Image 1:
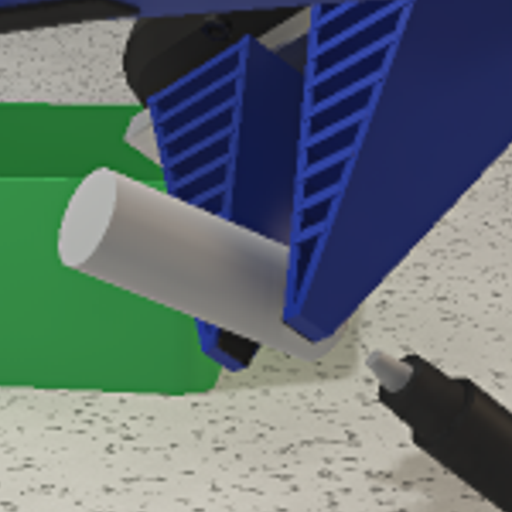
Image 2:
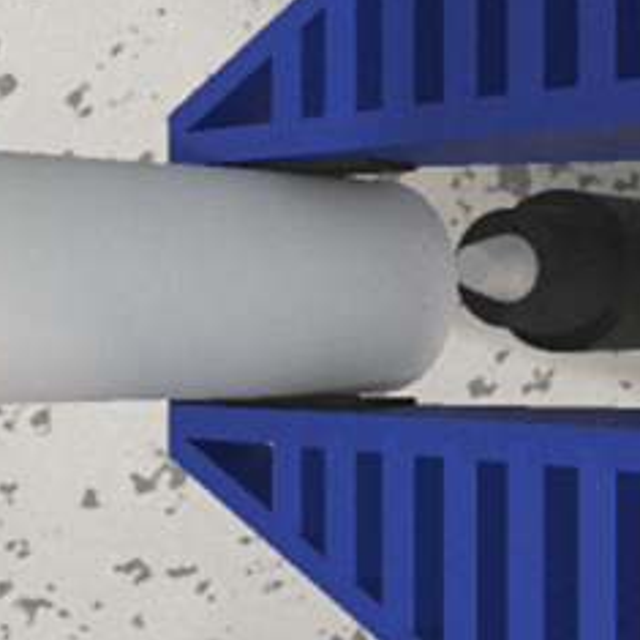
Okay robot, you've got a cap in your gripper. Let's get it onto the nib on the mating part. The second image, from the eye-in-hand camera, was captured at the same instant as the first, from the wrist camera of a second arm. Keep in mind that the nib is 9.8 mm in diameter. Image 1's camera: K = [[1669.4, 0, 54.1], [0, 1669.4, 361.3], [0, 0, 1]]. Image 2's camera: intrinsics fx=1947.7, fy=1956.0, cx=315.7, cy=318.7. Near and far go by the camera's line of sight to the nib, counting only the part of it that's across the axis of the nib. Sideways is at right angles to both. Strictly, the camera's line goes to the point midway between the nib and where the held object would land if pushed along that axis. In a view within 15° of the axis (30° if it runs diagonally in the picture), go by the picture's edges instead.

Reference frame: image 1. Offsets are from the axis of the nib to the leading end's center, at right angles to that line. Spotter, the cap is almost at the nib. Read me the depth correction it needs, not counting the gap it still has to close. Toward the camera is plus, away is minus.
-1.8 mm
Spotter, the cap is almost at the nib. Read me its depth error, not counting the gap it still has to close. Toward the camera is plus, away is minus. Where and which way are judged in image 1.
+1.8 mm
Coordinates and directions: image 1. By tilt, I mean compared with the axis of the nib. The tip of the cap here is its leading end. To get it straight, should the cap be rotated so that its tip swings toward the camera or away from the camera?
Toward the camera
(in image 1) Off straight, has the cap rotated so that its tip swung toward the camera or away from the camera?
Away from the camera
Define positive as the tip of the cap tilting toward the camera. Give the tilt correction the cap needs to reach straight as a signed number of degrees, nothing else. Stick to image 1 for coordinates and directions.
9.1
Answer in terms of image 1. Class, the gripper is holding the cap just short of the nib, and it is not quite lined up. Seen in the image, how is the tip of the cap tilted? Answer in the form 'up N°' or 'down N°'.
up 12.8°
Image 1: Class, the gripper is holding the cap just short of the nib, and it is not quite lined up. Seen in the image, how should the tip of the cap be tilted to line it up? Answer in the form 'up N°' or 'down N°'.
down 12.8°
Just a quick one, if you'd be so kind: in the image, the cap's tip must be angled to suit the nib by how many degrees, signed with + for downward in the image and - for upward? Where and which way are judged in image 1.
+12.8°
